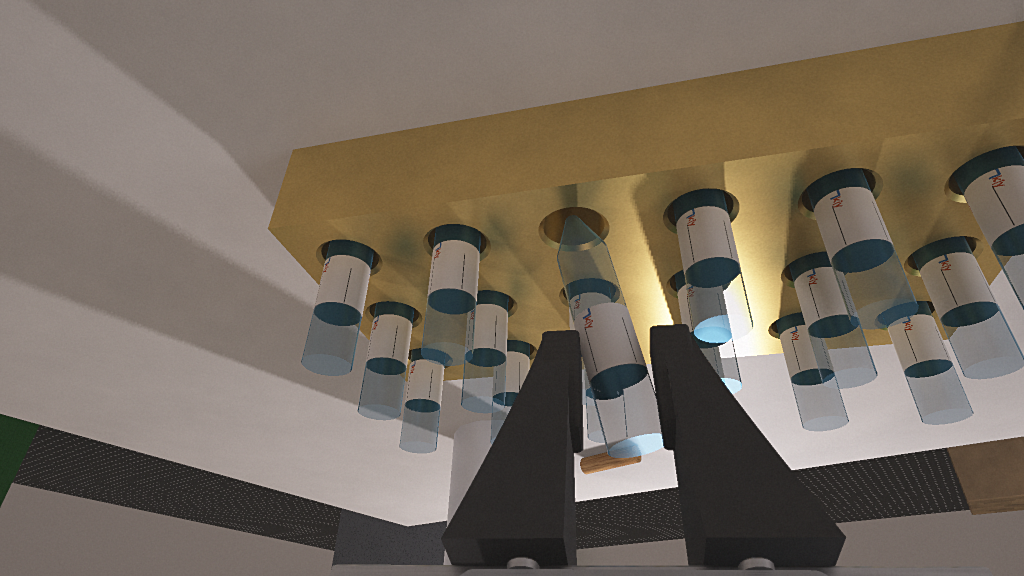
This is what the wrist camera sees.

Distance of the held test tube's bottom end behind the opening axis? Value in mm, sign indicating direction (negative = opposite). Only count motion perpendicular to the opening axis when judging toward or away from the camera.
-5.7

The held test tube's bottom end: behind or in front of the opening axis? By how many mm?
In front, 5.7 mm
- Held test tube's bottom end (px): (571, 219)
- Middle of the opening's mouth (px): (573, 230)
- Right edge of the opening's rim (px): (604, 228)
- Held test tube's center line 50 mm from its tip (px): (617, 373)
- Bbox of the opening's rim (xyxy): [543, 210, 604, 248]
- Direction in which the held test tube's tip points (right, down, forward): [-0.16, -0.81, 0.56]
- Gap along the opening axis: 0.5 mm
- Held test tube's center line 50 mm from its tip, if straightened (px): (578, 377)
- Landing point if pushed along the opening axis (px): (571, 217)
